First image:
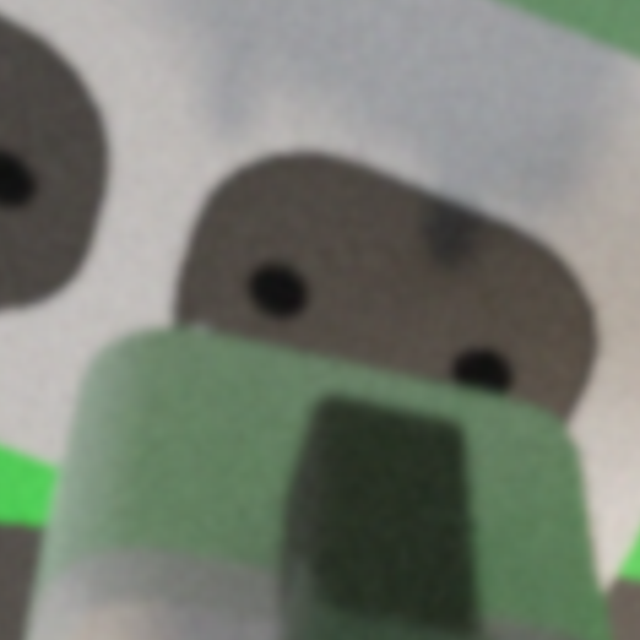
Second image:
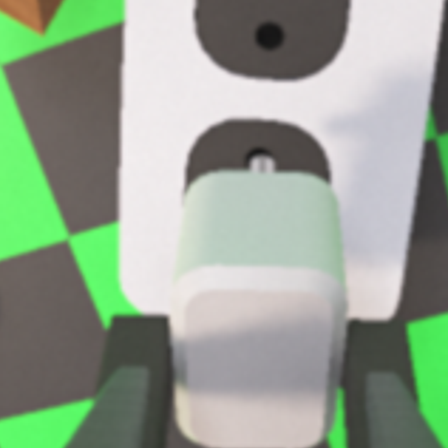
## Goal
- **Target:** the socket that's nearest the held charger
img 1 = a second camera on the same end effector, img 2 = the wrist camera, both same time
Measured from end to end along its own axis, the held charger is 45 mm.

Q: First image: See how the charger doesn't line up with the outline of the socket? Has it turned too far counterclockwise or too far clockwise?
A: counterclockwise
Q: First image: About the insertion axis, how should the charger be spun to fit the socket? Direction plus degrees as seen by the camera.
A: CW 3°
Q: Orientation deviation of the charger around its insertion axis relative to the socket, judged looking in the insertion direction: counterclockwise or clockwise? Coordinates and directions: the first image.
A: counterclockwise
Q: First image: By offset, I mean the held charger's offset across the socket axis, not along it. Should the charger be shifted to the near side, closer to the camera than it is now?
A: No
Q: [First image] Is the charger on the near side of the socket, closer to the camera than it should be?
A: Yes
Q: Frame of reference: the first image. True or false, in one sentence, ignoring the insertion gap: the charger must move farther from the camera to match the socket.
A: True, it must move farther from the camera.
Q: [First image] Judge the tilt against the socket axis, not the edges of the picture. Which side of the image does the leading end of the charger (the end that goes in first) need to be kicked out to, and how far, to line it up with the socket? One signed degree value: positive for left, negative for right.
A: -13°
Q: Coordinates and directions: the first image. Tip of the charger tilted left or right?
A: Left
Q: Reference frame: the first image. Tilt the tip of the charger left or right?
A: Right
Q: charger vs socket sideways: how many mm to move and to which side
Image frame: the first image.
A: 3.7 mm, right
